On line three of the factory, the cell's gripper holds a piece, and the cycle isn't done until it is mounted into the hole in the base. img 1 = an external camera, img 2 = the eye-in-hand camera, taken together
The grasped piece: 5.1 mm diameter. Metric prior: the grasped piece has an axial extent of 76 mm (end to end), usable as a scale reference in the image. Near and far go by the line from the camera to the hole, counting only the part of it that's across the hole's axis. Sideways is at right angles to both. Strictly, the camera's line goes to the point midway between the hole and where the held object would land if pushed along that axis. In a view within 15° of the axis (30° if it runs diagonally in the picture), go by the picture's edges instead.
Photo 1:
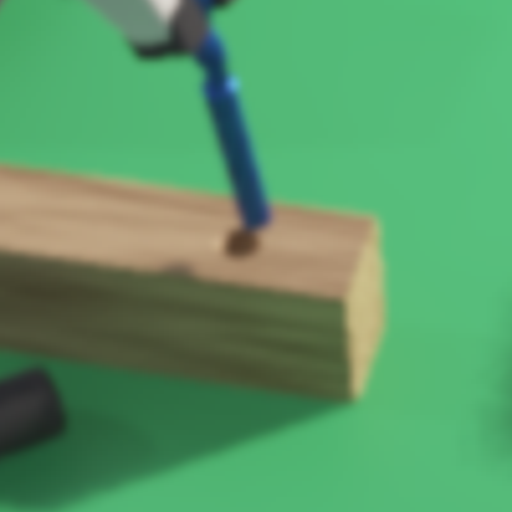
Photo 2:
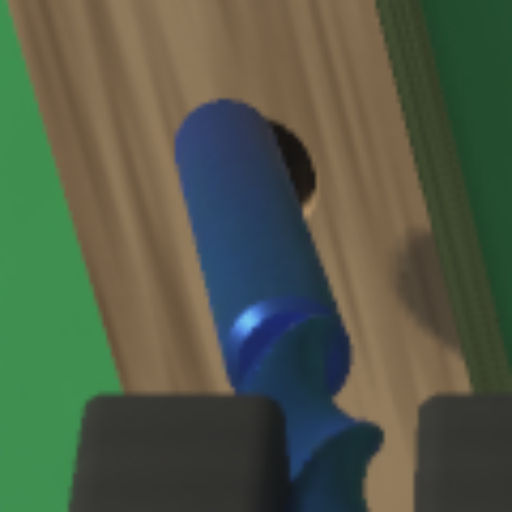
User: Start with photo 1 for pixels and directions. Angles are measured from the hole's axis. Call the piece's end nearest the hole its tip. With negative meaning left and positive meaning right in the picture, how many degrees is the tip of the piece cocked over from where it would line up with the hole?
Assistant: 6°
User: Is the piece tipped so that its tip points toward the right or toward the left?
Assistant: Its tip points toward the right.
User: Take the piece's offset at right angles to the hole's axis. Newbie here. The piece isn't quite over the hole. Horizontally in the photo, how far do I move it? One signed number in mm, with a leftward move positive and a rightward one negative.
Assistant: +3.0 mm
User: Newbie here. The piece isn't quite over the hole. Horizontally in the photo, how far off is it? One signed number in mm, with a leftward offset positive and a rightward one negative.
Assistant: -3.0 mm
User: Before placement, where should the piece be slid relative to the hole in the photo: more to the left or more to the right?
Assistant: It should be slid more to the left.
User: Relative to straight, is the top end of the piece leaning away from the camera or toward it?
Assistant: It leans 9 degrees toward the camera.
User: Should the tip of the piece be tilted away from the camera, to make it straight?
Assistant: No
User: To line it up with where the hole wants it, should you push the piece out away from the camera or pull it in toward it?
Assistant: Push out
